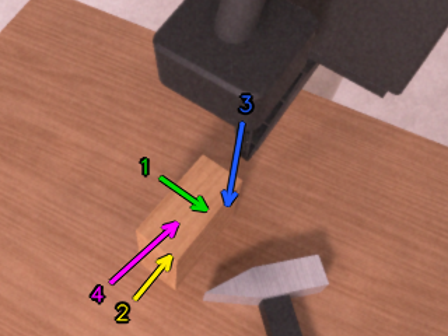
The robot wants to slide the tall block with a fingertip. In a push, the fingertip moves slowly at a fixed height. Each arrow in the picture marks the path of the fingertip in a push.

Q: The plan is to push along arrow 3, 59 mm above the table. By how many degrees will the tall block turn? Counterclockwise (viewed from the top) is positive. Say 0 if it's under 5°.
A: -19
